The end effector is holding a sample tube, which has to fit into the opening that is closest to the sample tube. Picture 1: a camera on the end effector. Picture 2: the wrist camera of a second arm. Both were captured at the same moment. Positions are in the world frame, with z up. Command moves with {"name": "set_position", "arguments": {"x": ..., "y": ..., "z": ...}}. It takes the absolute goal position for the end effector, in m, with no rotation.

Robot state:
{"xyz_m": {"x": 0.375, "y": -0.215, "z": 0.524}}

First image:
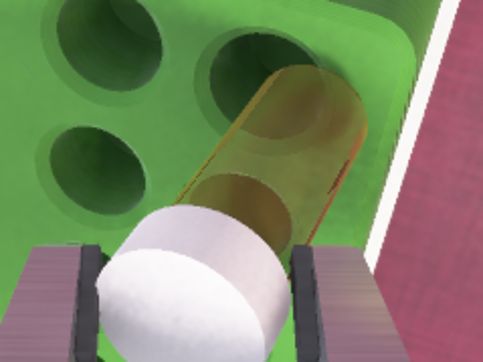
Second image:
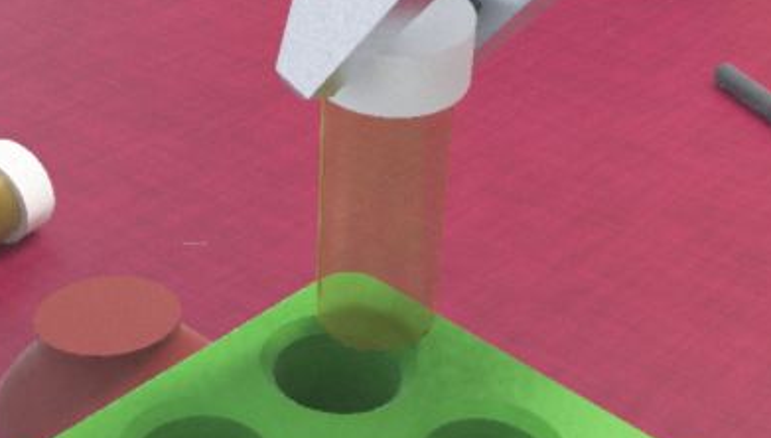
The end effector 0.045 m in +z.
{"name": "set_position", "arguments": {"x": 0.375, "y": -0.215, "z": 0.569}}
